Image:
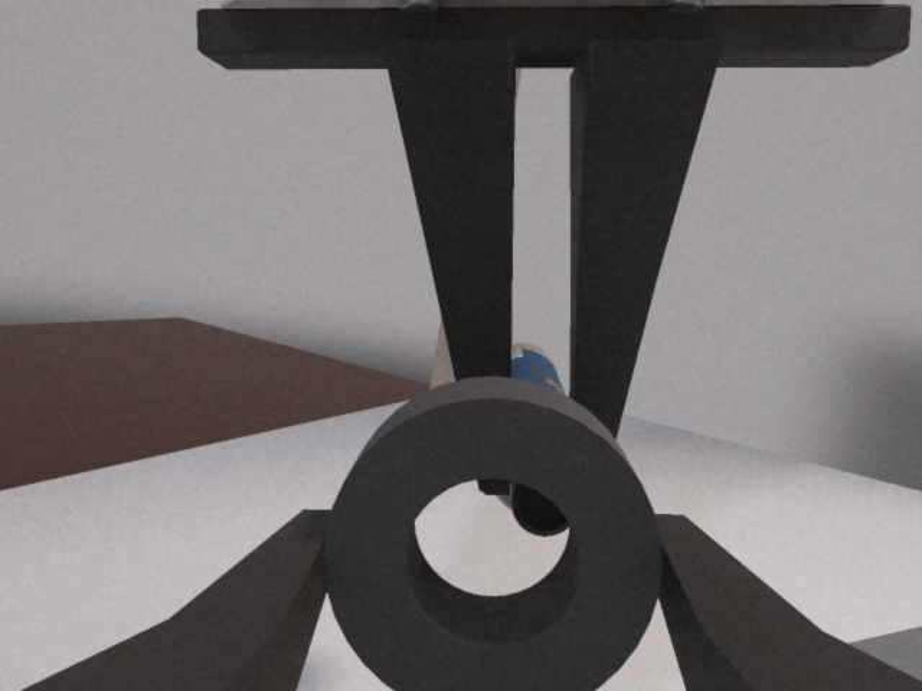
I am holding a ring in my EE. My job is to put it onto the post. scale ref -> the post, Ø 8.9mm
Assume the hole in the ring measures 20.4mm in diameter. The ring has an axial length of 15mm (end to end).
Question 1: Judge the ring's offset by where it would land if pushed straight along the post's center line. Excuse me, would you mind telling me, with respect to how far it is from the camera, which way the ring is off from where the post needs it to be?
Too far from the camera
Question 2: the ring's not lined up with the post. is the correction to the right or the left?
to the right
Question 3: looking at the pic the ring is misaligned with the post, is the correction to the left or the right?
to the right
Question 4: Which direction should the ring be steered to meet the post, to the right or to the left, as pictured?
It should be steered to the right.
